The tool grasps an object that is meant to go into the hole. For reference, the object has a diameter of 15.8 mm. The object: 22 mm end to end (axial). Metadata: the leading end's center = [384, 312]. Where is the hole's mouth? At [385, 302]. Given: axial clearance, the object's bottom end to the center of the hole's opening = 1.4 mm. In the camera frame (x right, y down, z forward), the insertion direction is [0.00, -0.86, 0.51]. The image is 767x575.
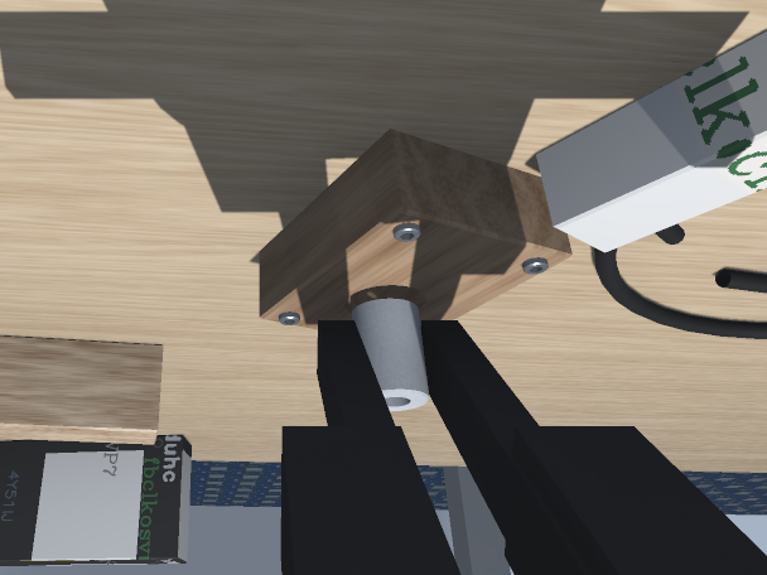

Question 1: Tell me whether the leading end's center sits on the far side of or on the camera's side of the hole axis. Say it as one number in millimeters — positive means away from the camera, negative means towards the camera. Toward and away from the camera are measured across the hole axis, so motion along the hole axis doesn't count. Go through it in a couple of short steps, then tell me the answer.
Leading end at [384, 312], hole at [385, 302]
Gap along the axis ≈ 1.4 mm
Pushed straight in, it lands at [384, 306]
Its miss has a component of 4.0 px away from the camera
Scale that way ≈ 1.67 px/mm
Offset = 4.0 / 1.67 = 2.4 mm
Answer: 2.4
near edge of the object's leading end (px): [383, 298]
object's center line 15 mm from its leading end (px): [390, 372]
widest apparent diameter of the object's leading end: 67 px
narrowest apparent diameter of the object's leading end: 26 px
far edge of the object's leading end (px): [386, 324]
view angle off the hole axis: 66°
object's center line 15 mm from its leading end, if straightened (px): [390, 372]
